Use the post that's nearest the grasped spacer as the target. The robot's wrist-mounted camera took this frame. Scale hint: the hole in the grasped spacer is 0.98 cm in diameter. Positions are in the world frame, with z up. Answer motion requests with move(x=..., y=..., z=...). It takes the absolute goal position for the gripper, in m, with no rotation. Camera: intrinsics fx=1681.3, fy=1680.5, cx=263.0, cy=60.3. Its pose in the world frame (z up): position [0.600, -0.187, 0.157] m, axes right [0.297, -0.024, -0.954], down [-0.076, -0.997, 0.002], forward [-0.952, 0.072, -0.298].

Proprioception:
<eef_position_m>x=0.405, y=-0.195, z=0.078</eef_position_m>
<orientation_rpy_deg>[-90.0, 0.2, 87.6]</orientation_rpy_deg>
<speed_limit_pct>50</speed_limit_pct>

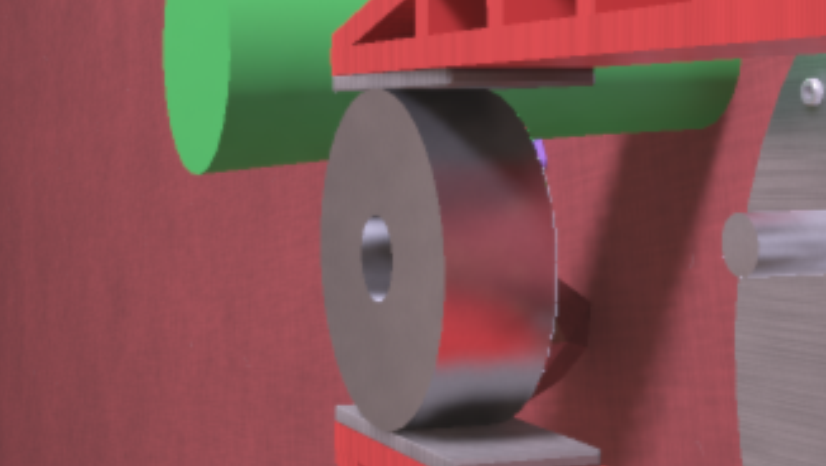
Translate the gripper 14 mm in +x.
move(x=0.419, y=-0.195, z=0.078)

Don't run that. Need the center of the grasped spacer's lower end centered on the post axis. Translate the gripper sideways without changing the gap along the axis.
move(x=0.405, y=-0.195, z=0.078)
